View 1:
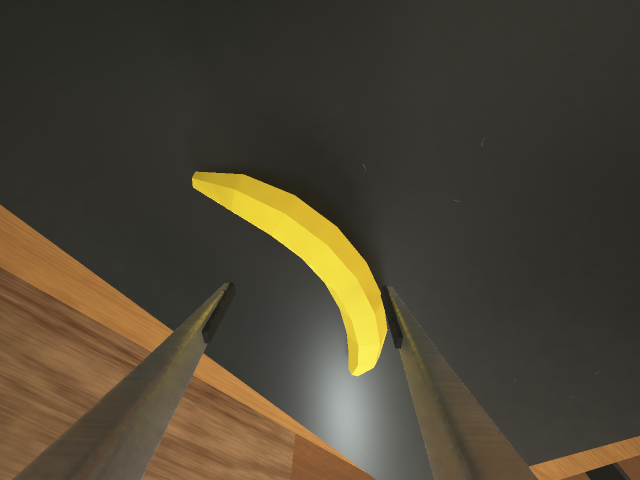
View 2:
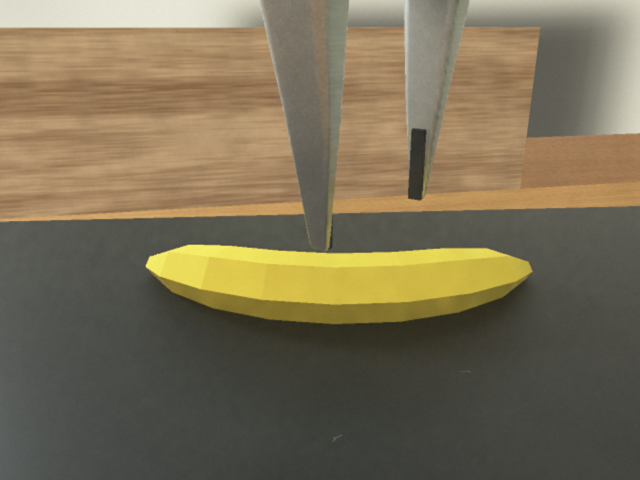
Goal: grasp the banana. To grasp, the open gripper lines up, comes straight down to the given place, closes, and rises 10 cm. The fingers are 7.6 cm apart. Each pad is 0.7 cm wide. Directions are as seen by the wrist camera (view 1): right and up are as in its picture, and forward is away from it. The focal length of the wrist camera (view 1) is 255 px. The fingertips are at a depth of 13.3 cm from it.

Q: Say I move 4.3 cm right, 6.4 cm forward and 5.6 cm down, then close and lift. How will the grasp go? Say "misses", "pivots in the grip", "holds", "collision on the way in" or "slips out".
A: holds

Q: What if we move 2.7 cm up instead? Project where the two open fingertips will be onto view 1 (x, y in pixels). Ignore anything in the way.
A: (235, 235) and (381, 237)
